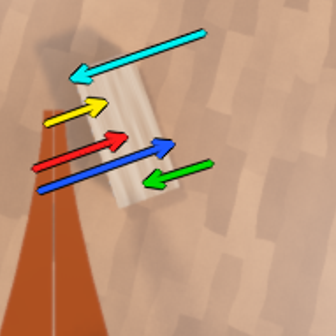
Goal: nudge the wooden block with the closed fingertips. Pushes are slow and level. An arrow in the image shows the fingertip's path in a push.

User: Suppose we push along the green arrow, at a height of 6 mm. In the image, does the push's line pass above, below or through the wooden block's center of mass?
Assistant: Below it

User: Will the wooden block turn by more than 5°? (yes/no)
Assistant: yes
